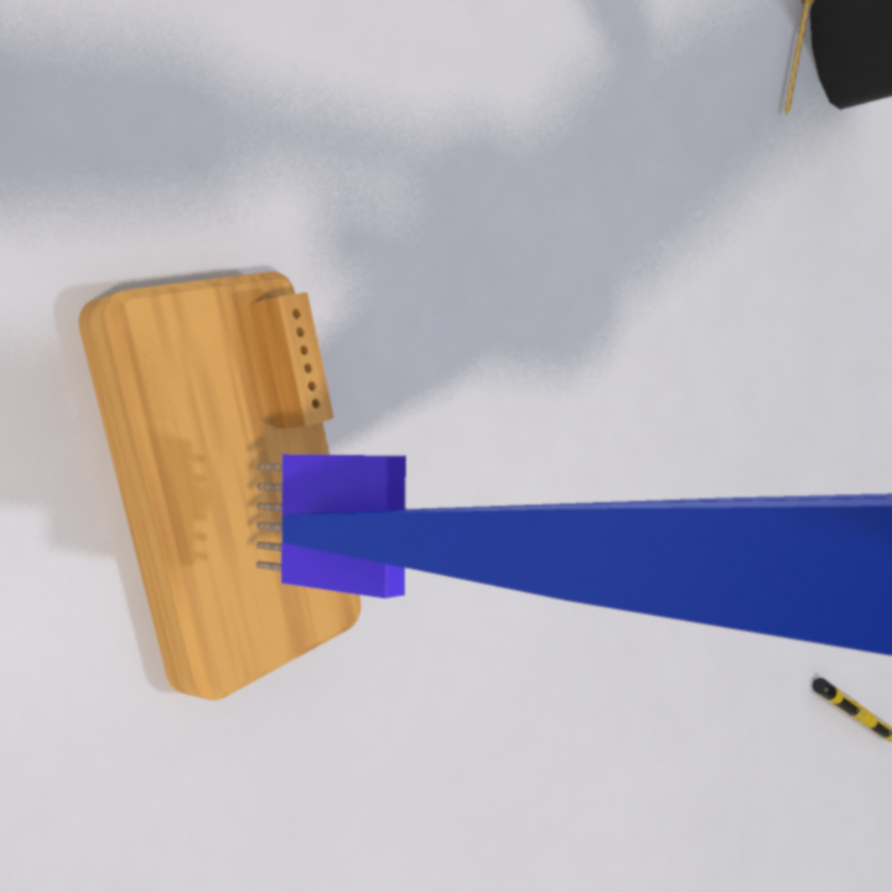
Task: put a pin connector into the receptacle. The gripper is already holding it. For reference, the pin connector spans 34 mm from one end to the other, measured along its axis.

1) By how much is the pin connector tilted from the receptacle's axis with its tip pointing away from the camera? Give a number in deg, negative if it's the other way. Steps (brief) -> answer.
Tip at [259, 515]
10 mm back along its center line: [295, 518]
If it were straight, that would be at [295, 516]
The difference has a component of 0.4 px away from the camera
At about 4.58 px/mm, that's 0.4 / 4.58 = 0.1 mm
Its tail end leans asin(0.1 / 10) = 1° that way, so its tip points towards the camera
Final answer: -1

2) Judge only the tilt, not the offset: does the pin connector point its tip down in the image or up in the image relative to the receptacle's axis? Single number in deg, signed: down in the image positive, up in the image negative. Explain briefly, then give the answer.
Tip at [259, 515]
10 mm back along its center line: [295, 518]
If it were straight, that would be at [295, 516]
The difference has a component of 2.2 px down in the image
At about 5.81 px/mm, that's 2.2 / 5.81 = 0.4 mm
Its tail end leans asin(0.4 / 10) = 2° that way, so its tip points up in the image
Final answer: -2

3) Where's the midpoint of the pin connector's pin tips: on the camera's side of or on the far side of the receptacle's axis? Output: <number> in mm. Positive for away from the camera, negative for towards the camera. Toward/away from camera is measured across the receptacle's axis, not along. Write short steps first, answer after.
Tip at [259, 515], receptacle at [306, 359]
Gap along the axis ≈ 1.4 mm
Pushed straight in, it lands at [254, 515]
Its miss has a component of 64.1 px towards the camera
Scale that way ≈ 4.26 px/mm
Offset = 64.1 / 4.26 = 15.0 mm
Final answer: -15.0

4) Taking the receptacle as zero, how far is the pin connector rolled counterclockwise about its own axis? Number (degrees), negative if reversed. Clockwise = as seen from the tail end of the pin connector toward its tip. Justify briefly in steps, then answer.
Across its tip, its midline runs from [258, 567] to [259, 464]
Matched to the receptacle, that would run from [269, 564] to [249, 465]
So it's rolled about 15° clockwise
Final answer: -15
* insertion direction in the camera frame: [-0.75, 0.04, 0.66]
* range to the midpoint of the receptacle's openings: 17.8 cm
